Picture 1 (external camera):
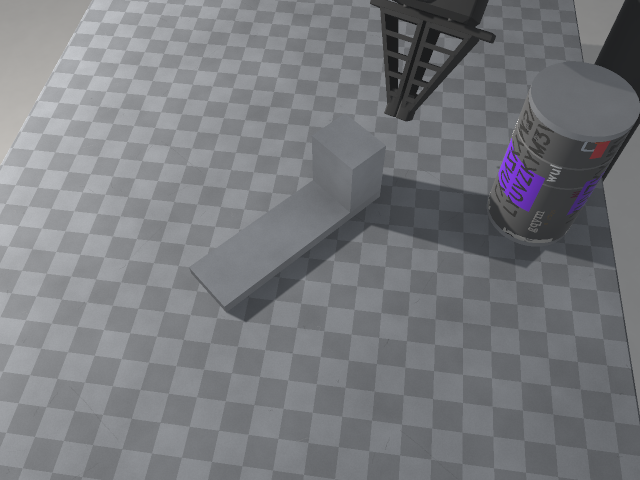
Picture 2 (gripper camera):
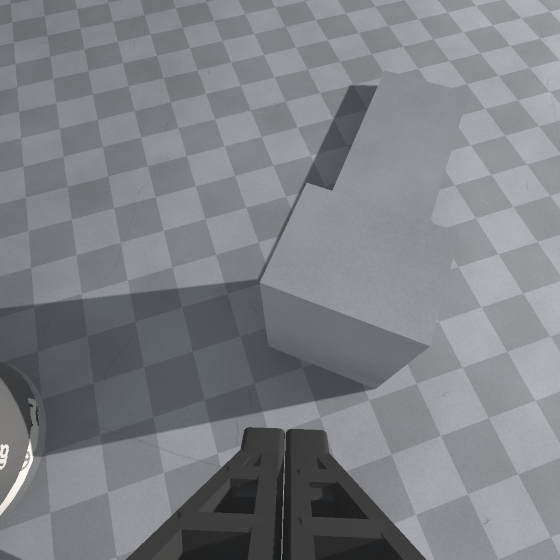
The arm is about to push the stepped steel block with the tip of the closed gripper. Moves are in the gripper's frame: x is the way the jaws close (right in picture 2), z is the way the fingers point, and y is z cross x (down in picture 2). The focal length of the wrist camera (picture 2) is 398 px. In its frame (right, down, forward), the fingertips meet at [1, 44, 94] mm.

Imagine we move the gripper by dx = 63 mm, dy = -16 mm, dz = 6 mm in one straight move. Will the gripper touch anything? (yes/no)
no

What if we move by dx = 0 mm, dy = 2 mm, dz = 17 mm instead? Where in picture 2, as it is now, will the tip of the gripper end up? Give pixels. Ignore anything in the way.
[285, 427]
